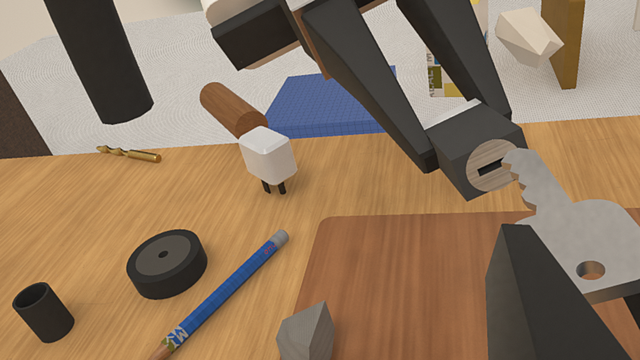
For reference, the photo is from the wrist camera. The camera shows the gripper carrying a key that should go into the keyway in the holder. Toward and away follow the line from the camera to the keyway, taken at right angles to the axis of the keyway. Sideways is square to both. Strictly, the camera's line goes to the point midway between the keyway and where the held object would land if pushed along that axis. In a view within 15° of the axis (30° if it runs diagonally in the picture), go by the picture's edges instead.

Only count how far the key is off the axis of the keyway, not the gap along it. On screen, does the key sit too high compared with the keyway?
Yes

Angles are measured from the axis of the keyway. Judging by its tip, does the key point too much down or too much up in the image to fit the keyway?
up

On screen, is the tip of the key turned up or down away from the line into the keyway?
up

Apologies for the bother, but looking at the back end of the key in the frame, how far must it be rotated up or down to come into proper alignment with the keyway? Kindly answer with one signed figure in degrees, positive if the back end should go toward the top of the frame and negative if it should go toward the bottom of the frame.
+11°

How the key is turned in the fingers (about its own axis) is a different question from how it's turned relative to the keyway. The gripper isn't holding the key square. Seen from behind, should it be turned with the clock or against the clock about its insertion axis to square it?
It should be turned with the clock.
